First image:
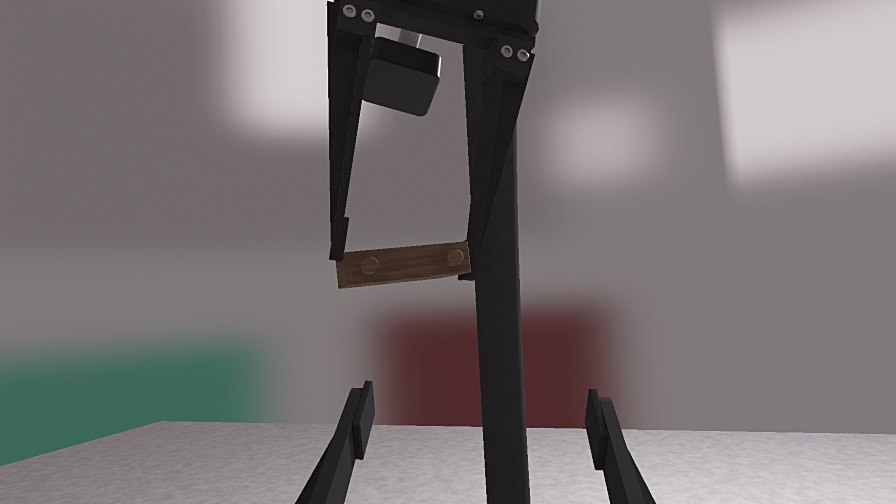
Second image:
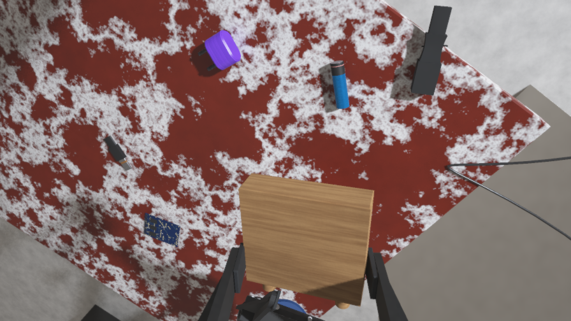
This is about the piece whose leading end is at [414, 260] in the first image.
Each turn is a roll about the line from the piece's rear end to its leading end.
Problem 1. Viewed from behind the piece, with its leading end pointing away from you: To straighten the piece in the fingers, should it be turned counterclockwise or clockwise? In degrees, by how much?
14° counterclockwise

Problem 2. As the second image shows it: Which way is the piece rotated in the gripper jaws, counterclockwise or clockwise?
clockwise
